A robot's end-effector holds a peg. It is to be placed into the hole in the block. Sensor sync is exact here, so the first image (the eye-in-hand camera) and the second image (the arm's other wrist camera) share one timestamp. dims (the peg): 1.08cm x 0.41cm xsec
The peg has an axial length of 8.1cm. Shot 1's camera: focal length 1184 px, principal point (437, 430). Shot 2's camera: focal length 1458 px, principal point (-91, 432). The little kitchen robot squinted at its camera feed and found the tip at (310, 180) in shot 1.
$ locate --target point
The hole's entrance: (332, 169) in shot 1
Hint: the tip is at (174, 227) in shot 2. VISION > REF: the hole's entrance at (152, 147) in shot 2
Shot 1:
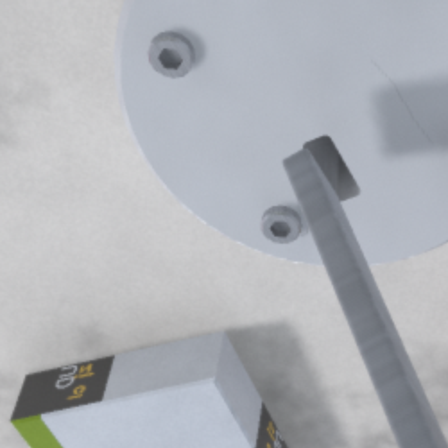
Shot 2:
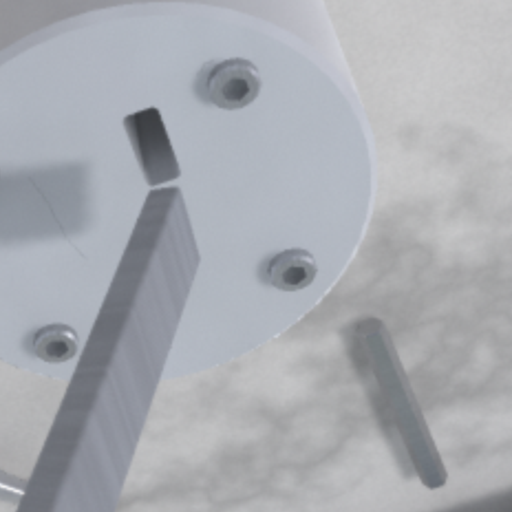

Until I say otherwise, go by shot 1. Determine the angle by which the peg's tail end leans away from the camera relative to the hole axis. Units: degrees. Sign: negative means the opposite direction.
2
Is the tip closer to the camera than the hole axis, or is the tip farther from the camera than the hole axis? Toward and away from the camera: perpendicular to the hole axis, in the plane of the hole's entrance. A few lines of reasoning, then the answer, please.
Shot 1: tip at (310, 180), hole at (332, 169)
Shot 2: tip at (174, 227), hole at (152, 147)
Let g be the gap along the axis, d the offset away from shot 1's camera, and s the offset to the right in shot 1
s ≈ -2.9 mm
In shot 1 it looks 1.8 mm out along the axis: 0.56 g + 0.83 d + 0.01 s = 1.8
In shot 2 it looks 9.8 mm out along the axis: 0.59 g - 0.73 d - 0.35 s = 9.8
Solving: g = 9.6 mm, d = -4.3 mm
Answer: Closer
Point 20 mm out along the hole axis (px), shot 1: (323, 253)
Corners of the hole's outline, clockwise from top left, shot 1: (300, 144), (328, 133), (362, 193), (335, 203)
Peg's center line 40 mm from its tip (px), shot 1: (398, 387)
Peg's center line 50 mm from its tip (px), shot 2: (71, 499)
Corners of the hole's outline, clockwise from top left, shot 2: (120, 117), (156, 105), (182, 176), (147, 188)
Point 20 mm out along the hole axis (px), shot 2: (172, 251)
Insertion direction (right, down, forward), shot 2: [0.00, -0.72, 0.69]
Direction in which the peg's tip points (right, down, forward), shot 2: [0.33, -0.62, 0.72]
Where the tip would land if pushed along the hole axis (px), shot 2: (164, 178)
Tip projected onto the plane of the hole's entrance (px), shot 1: (315, 142)
